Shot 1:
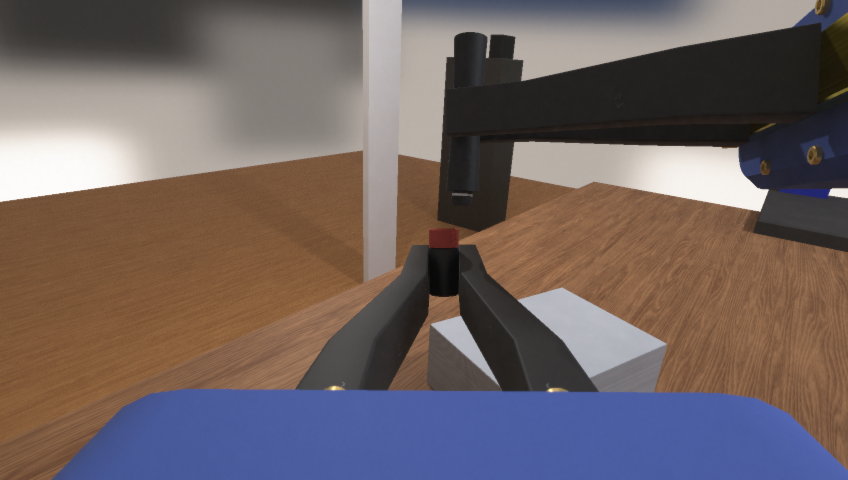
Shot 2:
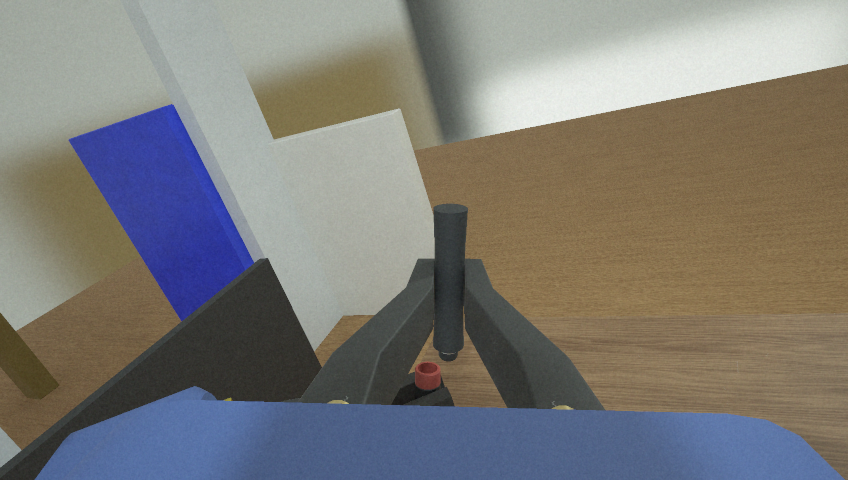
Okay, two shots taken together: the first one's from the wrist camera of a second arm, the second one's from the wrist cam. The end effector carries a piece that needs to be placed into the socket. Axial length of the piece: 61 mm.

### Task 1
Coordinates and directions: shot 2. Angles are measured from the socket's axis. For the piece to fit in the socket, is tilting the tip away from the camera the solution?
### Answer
No
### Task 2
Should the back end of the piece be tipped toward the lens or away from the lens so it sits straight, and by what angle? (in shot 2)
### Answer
Away from the lens, 4°
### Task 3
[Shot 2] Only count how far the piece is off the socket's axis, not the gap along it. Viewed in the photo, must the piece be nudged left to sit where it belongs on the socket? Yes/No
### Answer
Yes
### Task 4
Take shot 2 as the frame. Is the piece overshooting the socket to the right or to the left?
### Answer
right
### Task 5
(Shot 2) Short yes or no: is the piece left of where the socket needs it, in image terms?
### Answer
No
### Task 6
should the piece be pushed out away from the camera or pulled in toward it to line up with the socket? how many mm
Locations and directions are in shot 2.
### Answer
pushed out away from the camera, 5 mm
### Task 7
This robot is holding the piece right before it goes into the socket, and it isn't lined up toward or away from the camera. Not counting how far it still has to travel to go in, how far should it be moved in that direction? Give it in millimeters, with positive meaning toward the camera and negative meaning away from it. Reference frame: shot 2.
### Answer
-5 mm
